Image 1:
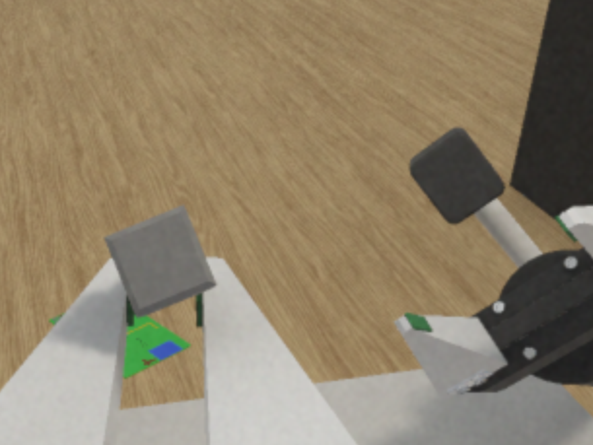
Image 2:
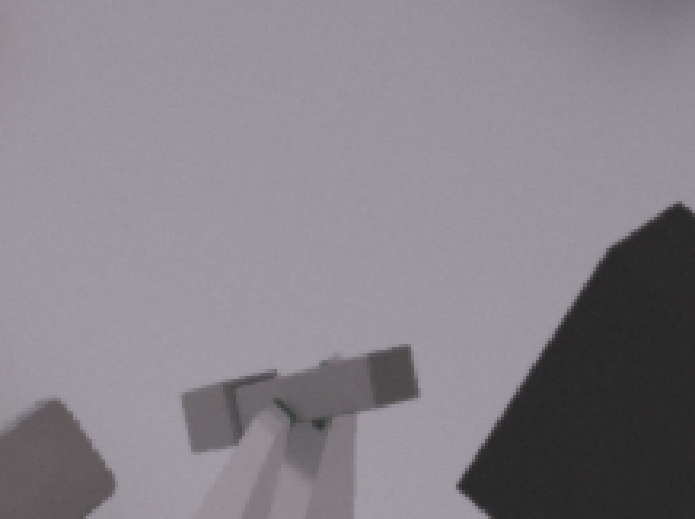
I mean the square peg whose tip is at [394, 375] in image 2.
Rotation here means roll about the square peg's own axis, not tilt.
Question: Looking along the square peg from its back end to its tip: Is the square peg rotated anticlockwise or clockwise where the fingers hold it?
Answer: Anticlockwise

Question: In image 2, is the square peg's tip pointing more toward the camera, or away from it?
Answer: Toward

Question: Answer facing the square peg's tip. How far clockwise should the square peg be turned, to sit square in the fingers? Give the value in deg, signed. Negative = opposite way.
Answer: -22

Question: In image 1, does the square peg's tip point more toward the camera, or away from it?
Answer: Away
